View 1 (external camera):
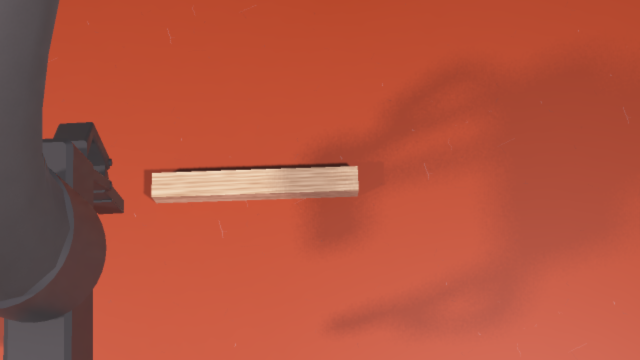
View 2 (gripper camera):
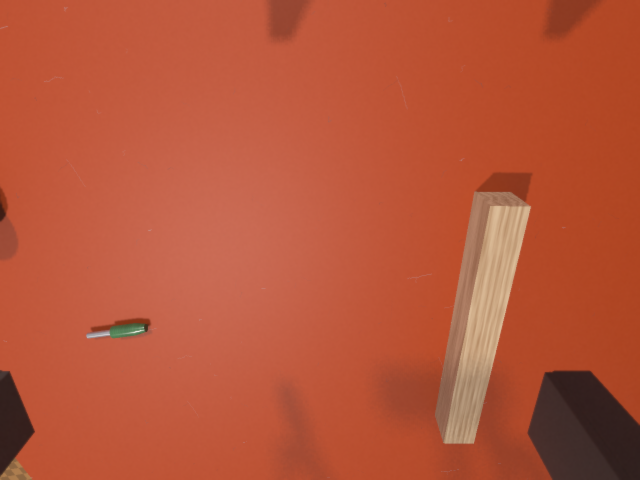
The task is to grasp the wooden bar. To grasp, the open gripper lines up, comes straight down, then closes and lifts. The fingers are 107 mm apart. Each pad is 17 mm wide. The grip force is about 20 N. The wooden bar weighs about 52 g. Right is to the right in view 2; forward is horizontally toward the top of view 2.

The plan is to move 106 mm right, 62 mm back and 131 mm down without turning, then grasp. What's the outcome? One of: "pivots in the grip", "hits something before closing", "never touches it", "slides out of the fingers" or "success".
never touches it

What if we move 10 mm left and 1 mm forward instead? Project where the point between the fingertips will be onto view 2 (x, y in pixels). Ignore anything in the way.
(227, 399)

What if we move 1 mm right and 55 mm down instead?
(296, 275)
